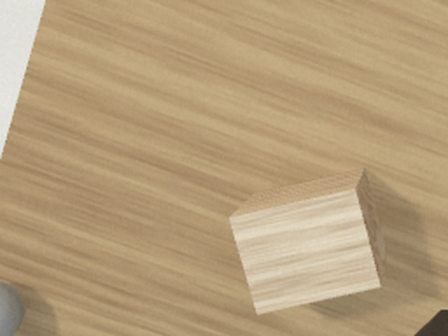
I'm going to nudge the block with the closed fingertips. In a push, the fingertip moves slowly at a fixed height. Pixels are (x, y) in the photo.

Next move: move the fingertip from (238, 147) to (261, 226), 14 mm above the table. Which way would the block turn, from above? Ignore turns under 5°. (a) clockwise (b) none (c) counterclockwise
c

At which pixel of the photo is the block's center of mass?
(314, 237)
